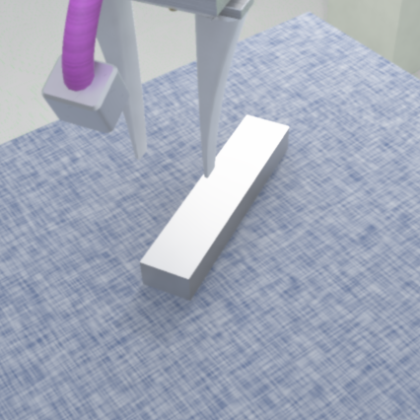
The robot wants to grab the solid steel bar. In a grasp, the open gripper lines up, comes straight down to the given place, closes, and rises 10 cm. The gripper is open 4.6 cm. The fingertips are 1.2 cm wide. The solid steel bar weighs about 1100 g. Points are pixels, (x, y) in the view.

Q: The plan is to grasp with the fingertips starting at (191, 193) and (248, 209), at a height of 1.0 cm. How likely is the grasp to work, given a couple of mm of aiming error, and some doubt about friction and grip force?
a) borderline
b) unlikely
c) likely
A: c
